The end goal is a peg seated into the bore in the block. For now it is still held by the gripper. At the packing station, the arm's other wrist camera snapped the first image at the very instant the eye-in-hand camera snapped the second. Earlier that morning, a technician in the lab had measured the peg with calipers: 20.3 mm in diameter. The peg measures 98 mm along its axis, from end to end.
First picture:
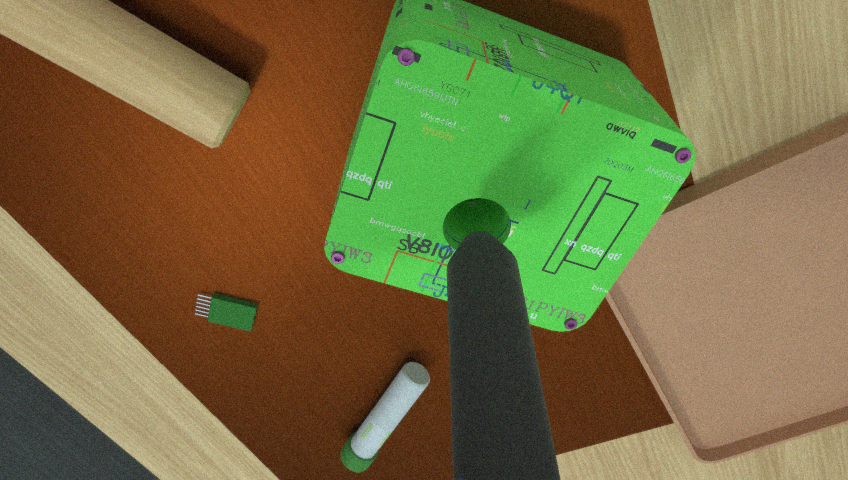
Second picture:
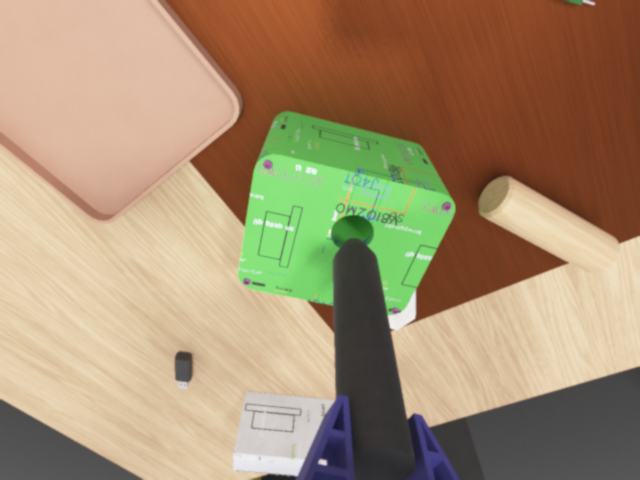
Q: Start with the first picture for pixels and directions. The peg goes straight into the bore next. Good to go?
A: No. Shift the peg 0.6 mm further from the camera. Then slide it straight in.
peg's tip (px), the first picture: x=479, y=246
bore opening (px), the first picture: x=476, y=227
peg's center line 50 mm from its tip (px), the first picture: x=493, y=370
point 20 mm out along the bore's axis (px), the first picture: x=481, y=265
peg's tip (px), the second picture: x=353, y=247
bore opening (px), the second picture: x=352, y=233
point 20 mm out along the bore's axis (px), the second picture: x=354, y=257
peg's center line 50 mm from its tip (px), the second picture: x=361, y=327
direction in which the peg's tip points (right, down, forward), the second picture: [0.01, -0.56, 0.83]
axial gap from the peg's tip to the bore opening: 11.1 mm
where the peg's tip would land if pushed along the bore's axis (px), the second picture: x=352, y=234
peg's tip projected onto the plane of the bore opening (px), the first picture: x=477, y=226
